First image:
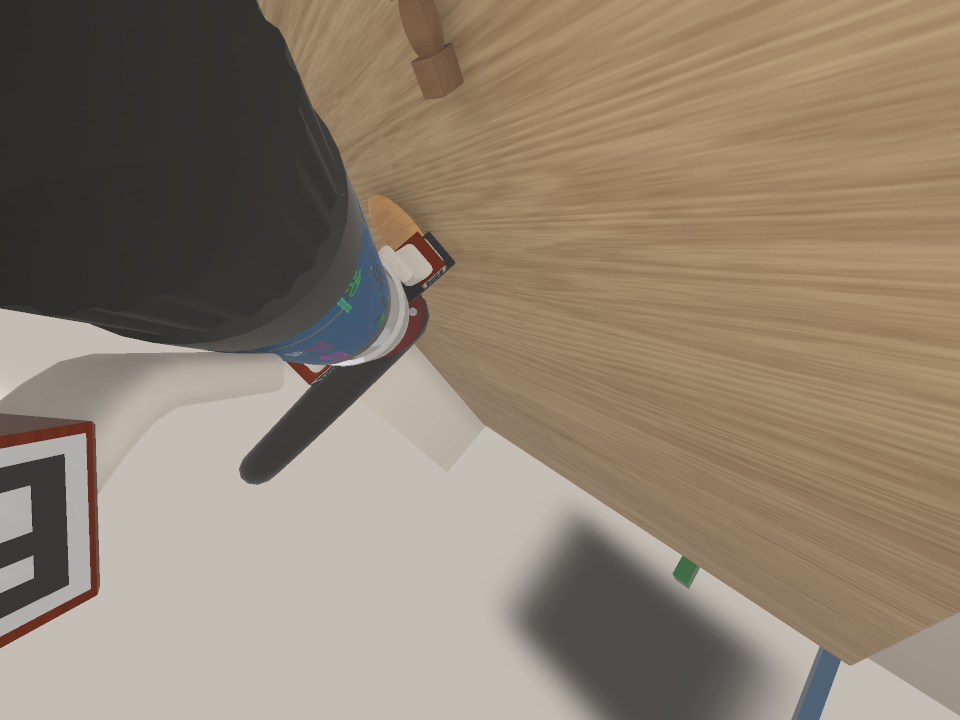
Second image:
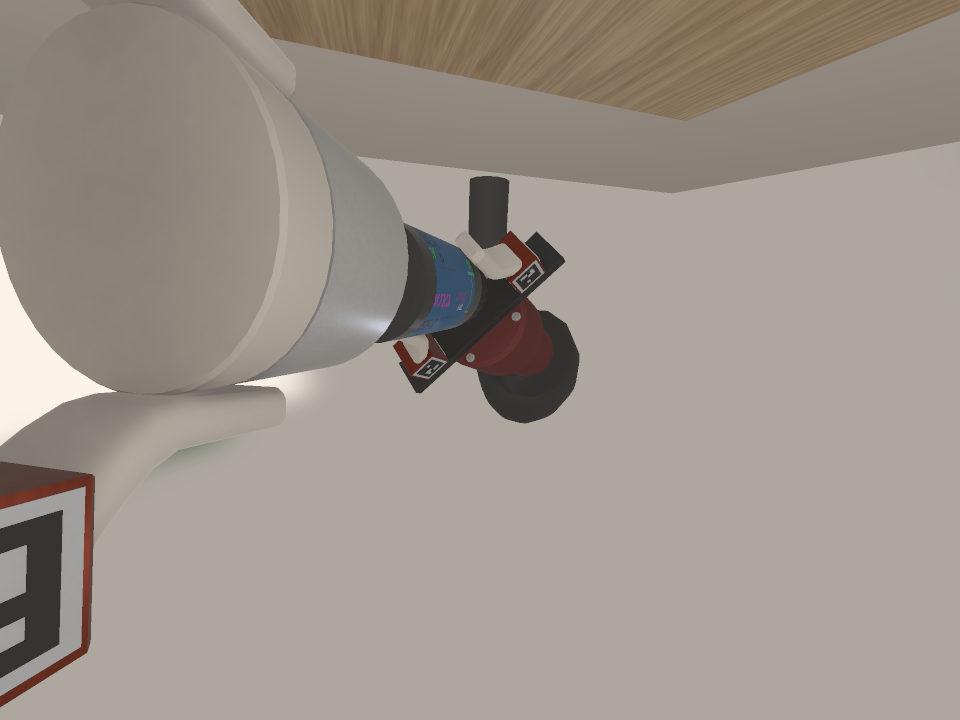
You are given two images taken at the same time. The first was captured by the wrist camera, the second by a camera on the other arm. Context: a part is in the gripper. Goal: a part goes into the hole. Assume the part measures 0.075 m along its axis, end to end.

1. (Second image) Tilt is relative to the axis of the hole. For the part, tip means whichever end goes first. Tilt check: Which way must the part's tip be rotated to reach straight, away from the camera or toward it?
The tip must be rotated 3° toward the camera.
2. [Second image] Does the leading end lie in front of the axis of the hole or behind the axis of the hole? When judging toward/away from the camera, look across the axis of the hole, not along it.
Behind
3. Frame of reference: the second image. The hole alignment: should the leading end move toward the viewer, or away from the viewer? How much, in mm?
Toward, 3 mm
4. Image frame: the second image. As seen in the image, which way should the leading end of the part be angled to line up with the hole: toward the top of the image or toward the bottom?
top
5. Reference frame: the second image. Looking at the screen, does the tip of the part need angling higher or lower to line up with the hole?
Higher
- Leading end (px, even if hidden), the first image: [324, 300]
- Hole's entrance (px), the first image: [341, 303]
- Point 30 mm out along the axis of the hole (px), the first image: [316, 291]
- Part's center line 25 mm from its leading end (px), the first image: [292, 275]
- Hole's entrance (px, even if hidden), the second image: [308, 261]
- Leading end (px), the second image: [364, 279]
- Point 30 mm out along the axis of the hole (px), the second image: [376, 279]
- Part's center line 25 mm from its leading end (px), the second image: [404, 283]
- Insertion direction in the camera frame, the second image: [-0.21, 0.10, -0.97]
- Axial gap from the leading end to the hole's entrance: 28 mm
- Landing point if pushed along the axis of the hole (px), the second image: [298, 262]
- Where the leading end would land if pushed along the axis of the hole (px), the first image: [345, 309]
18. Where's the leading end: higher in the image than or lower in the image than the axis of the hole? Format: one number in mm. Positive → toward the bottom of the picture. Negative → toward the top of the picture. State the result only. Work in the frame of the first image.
+2
